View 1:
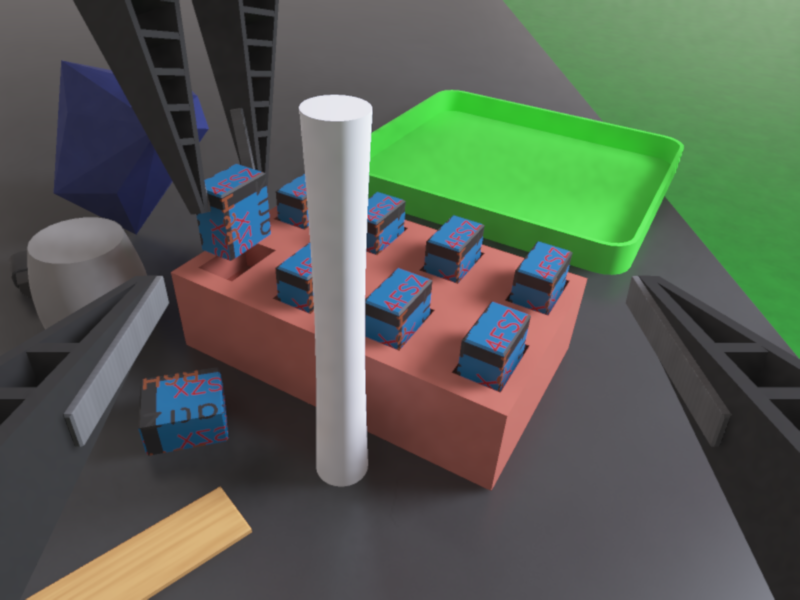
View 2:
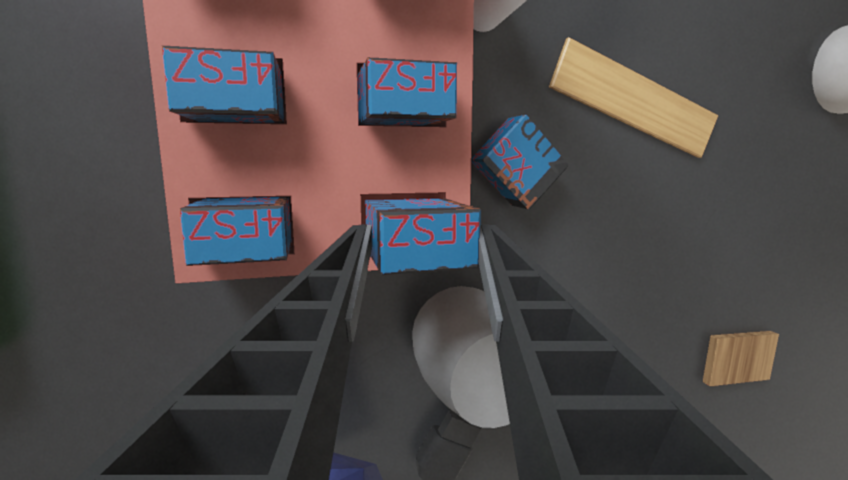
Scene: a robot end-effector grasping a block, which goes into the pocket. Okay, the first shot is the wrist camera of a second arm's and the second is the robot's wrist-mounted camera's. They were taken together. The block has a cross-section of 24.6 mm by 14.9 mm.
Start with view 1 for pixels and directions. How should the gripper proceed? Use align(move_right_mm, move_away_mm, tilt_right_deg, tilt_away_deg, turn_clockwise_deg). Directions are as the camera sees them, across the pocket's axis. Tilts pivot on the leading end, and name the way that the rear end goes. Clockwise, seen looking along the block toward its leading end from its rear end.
align(-0.7, -0.5, 0, 0, 0)
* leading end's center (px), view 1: (237, 243)
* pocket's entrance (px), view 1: (238, 258)
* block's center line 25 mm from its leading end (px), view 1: (230, 187)
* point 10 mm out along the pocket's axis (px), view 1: (235, 238)
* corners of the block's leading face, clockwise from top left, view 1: (205, 251), (244, 226), (268, 235), (230, 261)
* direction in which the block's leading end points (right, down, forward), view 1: [-0.04, 0.80, 0.60]
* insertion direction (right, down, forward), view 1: [-0.04, 0.80, 0.60]
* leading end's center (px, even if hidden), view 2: (406, 224)
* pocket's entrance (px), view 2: (404, 221)
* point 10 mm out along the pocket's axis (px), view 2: (411, 225)
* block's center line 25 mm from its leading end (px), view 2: (428, 239)
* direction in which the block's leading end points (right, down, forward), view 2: [-0.25, -0.18, 0.95]
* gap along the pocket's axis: 7 mm
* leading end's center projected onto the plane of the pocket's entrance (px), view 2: (402, 220)
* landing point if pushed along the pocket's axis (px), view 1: (239, 258)
